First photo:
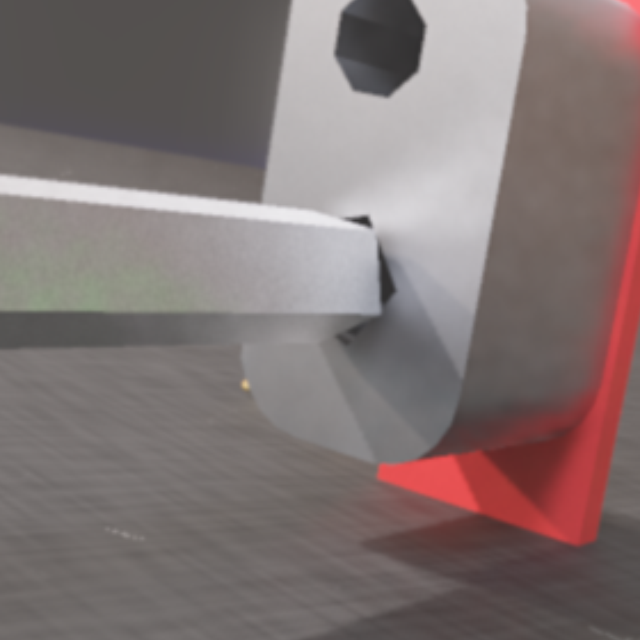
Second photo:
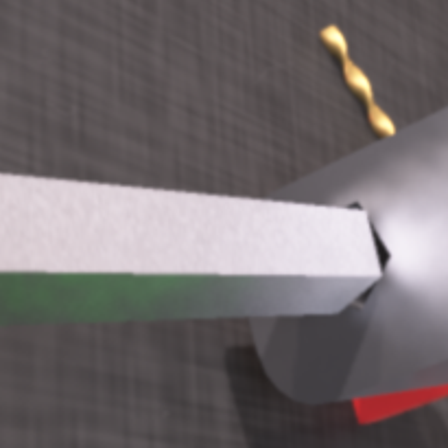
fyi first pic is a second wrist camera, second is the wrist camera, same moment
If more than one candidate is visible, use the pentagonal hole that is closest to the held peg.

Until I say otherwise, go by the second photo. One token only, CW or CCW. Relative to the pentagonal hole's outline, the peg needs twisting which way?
CCW
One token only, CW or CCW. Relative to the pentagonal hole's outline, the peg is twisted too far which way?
CW
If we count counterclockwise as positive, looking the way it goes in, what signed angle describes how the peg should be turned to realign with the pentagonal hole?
20°
